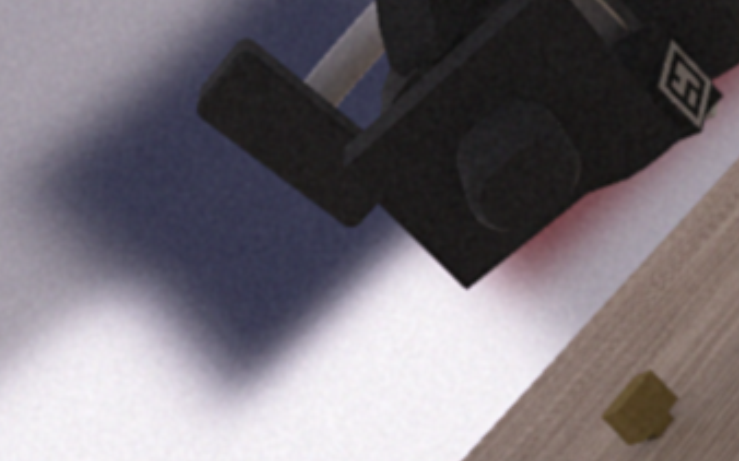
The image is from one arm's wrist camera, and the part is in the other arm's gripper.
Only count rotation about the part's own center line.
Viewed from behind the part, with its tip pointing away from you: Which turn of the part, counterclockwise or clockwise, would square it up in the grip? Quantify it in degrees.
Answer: 5° clockwise

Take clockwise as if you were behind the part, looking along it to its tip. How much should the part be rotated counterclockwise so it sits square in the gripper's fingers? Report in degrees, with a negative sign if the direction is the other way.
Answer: -5

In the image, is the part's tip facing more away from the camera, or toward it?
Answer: Toward
